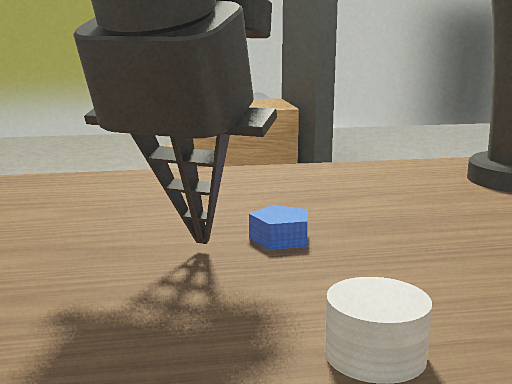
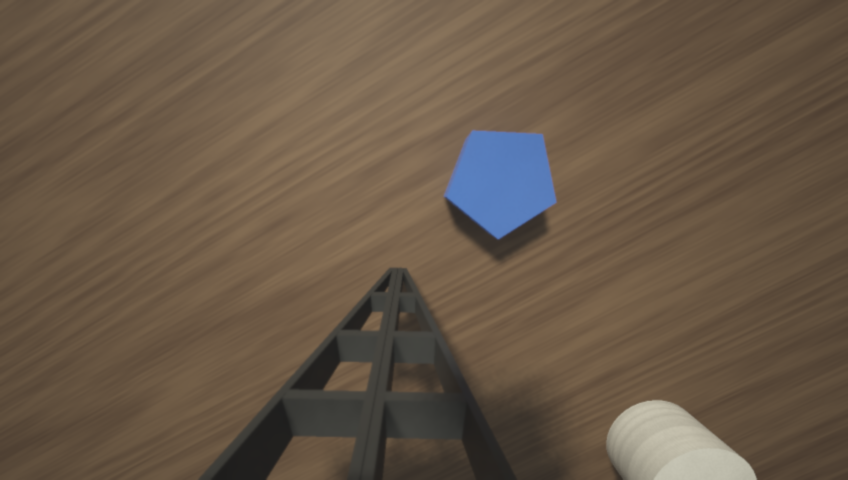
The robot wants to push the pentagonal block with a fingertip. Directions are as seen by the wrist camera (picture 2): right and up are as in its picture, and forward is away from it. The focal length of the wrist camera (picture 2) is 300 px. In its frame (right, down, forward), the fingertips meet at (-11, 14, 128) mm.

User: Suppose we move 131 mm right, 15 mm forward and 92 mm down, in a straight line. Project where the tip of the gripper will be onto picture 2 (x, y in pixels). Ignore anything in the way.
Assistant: (675, 462)

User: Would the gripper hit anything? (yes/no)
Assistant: yes

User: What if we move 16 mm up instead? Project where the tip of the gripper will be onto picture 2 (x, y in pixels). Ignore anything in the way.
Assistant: (398, 233)

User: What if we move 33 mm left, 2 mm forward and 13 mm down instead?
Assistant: (322, 301)
